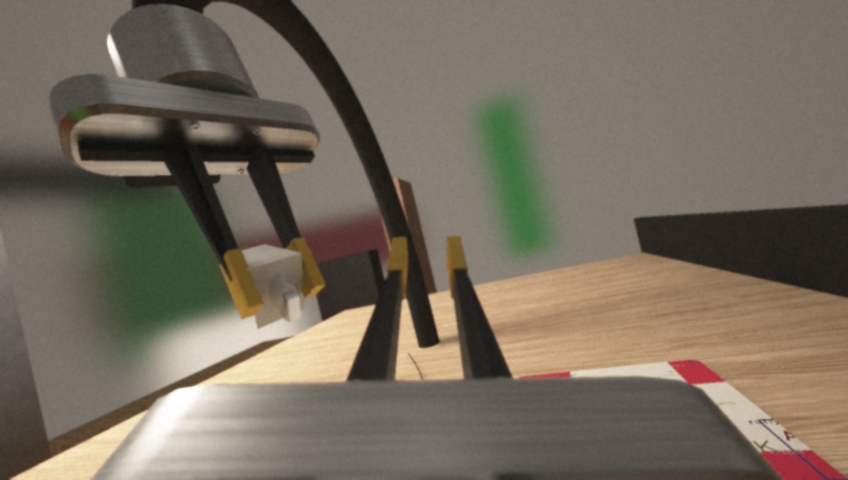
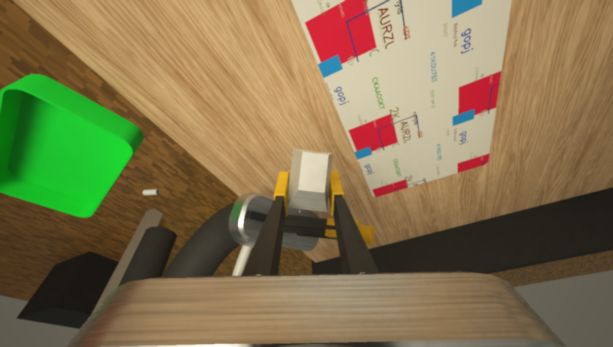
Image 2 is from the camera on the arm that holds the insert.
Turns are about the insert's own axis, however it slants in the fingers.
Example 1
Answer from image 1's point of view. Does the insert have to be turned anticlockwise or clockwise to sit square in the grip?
Clockwise
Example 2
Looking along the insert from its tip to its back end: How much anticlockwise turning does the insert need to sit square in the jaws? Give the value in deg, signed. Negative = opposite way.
-7
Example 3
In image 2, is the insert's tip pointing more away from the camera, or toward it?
Away
